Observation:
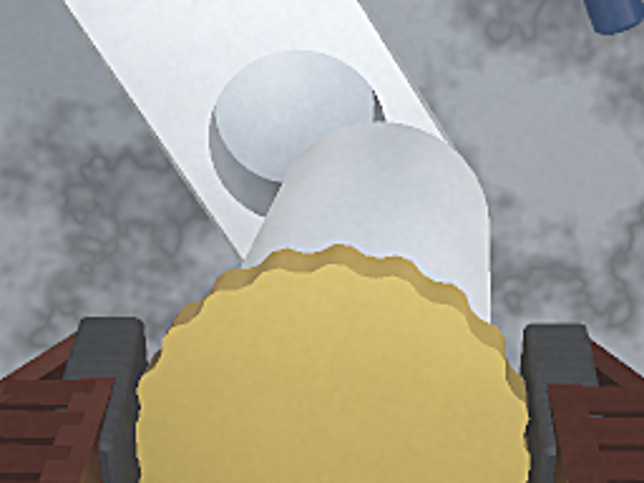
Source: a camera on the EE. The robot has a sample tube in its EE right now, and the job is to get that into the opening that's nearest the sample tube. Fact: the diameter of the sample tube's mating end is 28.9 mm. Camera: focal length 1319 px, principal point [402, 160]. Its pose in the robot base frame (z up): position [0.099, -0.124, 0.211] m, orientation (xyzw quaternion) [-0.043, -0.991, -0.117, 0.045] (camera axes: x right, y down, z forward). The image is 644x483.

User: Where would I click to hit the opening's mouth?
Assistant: [298, 138]
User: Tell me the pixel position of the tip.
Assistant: [382, 222]
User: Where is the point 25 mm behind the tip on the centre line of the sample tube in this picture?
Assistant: [366, 292]
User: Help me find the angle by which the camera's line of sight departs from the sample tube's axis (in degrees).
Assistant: 20
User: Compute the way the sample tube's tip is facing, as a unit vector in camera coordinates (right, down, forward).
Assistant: [0.06, -0.28, 0.96]
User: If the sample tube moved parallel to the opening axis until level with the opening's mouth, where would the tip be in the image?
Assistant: [359, 150]
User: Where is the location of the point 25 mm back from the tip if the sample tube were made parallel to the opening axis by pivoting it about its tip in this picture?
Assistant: [400, 281]
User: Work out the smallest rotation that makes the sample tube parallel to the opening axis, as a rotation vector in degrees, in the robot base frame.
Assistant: [2, -9, 0]
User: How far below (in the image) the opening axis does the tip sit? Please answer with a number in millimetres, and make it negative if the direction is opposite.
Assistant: 2.4
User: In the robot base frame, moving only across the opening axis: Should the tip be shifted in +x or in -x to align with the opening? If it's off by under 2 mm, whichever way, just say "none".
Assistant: +x
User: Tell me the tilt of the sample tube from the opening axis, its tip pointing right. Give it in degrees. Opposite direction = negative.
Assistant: 9
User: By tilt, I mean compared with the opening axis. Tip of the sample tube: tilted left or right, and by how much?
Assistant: Right by 9°
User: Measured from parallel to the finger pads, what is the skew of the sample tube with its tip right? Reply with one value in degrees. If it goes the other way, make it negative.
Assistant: 5
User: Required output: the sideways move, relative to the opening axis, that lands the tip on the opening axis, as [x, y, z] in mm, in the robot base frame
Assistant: [10.0, -3.1, 0.0]
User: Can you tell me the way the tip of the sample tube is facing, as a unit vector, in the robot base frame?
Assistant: [-0.16, -0.04, -0.99]
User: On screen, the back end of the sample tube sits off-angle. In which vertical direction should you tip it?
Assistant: Up
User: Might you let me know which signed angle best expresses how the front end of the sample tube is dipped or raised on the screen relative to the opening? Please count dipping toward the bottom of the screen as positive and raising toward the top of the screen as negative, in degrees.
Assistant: -3°
